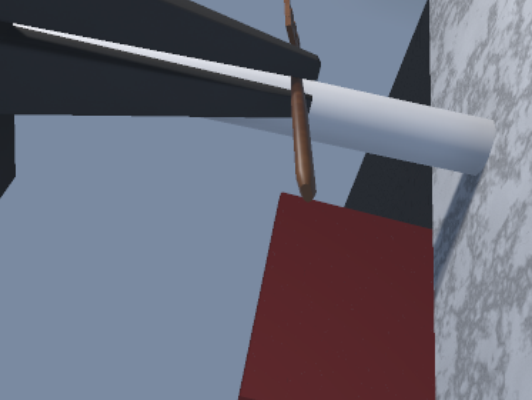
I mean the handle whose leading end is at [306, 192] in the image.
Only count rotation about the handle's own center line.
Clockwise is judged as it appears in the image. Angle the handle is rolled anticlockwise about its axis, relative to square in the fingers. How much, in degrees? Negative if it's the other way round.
26
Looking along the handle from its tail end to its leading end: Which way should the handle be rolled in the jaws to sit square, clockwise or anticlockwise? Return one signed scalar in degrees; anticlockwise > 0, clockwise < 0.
26
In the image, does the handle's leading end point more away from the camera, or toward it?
toward
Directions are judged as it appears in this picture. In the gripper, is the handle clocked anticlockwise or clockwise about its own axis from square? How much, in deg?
26 deg anticlockwise
